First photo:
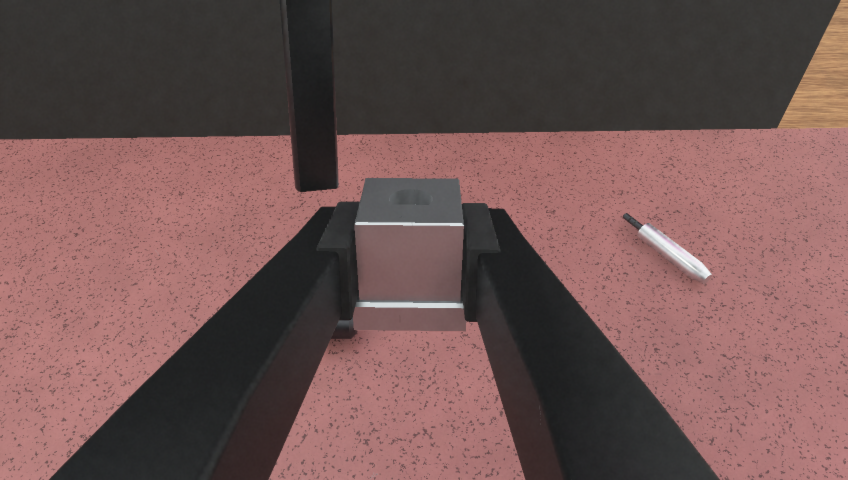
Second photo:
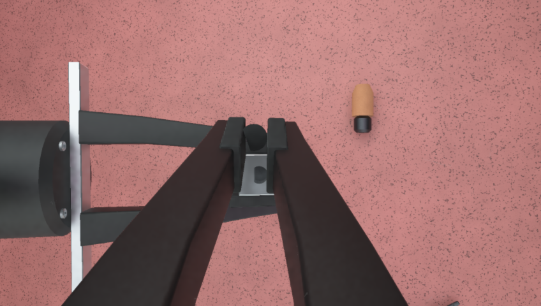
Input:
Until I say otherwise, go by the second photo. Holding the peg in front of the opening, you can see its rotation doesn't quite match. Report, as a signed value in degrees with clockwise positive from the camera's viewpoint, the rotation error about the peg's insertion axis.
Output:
-19.1 degrees

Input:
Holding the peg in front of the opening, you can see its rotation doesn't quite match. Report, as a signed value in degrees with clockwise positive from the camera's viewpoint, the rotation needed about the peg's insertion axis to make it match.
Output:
+19.1 degrees

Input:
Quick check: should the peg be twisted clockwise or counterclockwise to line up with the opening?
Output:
clockwise

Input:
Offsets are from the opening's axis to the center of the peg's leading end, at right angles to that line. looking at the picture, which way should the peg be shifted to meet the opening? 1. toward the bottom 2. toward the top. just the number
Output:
1

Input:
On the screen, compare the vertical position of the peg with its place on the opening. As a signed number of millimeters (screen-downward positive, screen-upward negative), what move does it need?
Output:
+20.8 mm

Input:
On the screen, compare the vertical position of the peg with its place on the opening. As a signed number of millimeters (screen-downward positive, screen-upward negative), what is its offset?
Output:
-20.8 mm

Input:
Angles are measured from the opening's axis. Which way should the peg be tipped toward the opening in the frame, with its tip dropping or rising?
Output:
dropping

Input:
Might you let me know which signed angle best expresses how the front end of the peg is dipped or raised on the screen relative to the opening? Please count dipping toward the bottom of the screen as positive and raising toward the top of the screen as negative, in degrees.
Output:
-2.1°

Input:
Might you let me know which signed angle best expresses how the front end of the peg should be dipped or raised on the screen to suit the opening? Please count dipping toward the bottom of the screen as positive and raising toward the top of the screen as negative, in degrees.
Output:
+2.1°
